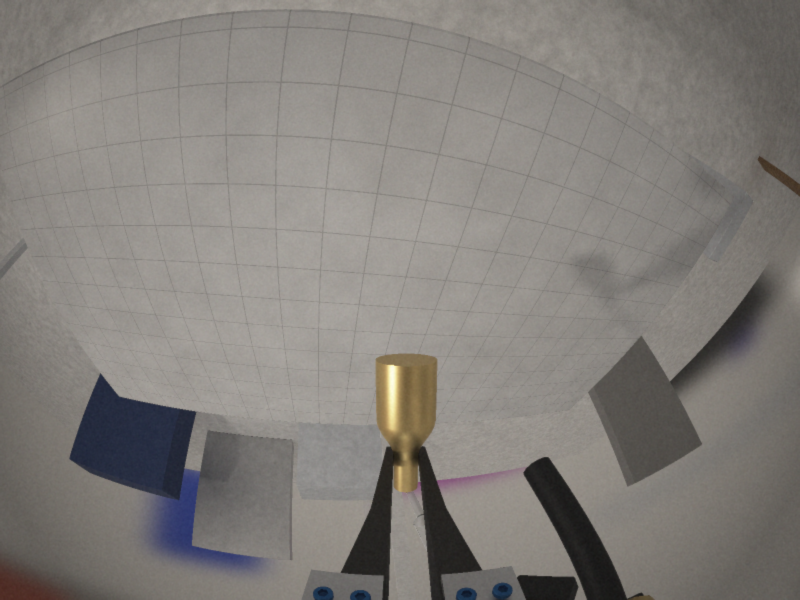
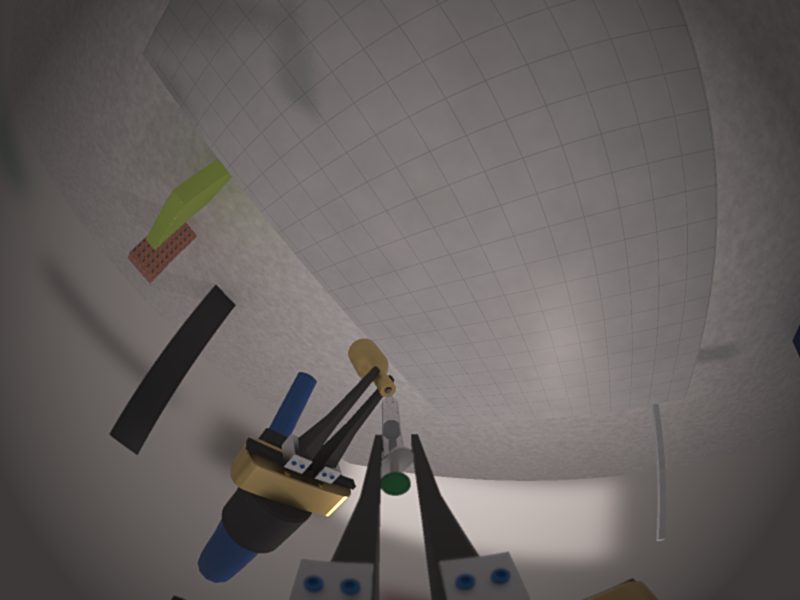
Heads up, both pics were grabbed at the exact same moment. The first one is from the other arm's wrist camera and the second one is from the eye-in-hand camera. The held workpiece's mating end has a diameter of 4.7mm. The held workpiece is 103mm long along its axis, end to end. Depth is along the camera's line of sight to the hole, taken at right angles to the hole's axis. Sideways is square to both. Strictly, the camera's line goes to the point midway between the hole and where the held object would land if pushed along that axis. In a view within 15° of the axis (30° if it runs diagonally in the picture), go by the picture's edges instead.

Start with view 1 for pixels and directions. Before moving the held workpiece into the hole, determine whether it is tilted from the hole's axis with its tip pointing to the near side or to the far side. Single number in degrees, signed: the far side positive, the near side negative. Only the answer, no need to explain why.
+5
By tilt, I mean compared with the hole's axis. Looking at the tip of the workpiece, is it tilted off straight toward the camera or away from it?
Away
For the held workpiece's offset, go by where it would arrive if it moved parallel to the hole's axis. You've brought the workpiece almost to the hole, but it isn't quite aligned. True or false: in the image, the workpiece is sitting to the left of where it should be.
False
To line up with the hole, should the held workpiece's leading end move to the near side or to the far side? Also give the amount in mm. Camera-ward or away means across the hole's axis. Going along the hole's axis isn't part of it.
near side, 0.9 mm
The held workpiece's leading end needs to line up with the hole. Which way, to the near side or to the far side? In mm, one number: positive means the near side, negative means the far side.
+0.9
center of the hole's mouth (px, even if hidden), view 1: (405, 485)
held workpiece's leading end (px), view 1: (409, 491)
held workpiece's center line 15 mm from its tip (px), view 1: (419, 512)
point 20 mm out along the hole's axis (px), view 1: (405, 514)
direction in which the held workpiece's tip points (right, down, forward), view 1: [-0.35, -0.94, 0.07]
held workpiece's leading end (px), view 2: (389, 391)
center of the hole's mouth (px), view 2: (388, 390)
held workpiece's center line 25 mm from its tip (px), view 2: (390, 406)
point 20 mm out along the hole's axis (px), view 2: (398, 404)
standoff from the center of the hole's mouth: 4.5 mm
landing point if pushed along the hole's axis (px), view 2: (387, 388)
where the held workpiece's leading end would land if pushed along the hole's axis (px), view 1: (409, 484)
